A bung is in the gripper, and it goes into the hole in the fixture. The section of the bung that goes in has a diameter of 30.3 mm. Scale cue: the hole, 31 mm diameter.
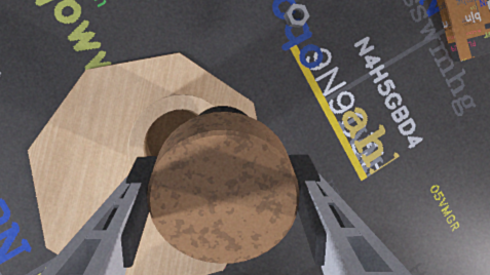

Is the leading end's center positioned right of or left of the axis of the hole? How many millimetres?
right, 15.1 mm
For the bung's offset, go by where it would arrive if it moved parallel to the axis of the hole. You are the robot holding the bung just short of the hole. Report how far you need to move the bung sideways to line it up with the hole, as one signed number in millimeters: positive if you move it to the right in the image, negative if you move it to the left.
-15.1 mm
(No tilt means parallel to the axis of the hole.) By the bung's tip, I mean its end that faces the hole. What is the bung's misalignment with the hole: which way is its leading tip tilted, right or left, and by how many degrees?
Right, 9 degrees
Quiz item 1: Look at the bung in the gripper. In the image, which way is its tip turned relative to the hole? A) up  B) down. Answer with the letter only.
A
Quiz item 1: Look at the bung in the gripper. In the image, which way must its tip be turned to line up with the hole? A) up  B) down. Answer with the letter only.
B
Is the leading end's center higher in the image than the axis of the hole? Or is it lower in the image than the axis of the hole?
higher
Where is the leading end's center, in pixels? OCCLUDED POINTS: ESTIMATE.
(222,137)
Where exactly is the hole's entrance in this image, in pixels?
(182,146)
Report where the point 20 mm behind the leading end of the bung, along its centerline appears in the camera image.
(222,162)
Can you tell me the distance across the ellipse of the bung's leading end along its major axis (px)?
69 px
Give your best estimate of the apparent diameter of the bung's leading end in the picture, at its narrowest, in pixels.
63 px
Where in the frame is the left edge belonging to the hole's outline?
(143,147)
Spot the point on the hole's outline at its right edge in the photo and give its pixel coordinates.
(219,146)
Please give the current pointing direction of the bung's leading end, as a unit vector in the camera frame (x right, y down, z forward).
[0.00, -0.27, 0.96]
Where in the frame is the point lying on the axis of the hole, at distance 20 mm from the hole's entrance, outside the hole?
(185,152)
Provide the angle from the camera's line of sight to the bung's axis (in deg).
24°
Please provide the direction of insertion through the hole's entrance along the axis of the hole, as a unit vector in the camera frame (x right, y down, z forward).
[-0.16, 0.06, 0.98]
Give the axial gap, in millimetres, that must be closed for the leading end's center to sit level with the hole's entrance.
Hard to tell from nearly end-on: roughly 5 to 22 mm. A look from the side would settle it.
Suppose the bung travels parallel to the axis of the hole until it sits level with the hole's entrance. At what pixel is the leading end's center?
(218,135)
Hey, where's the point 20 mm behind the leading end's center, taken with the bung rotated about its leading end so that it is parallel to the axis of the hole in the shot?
(232,142)
